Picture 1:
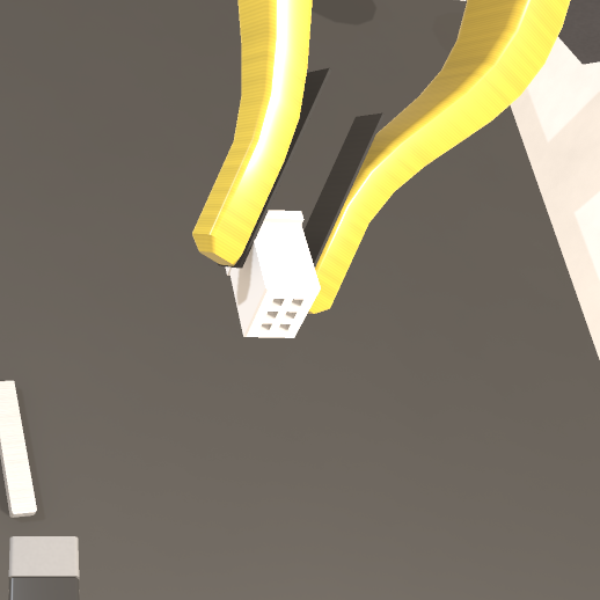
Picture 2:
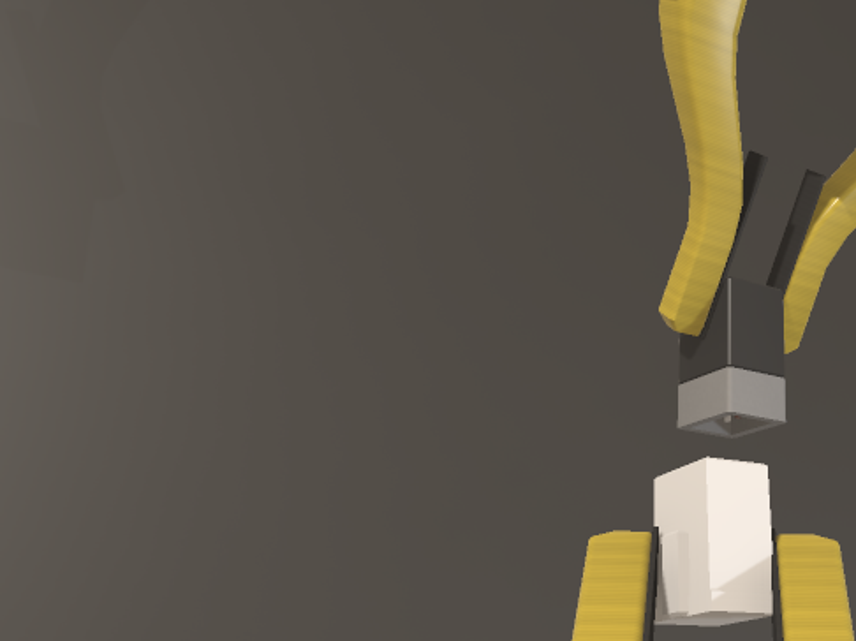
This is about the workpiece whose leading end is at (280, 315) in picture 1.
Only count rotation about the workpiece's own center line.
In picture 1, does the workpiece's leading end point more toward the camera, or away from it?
Toward

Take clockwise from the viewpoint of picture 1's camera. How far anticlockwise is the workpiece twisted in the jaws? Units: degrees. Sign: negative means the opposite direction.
31.9

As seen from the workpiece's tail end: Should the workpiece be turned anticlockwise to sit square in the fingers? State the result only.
Yes
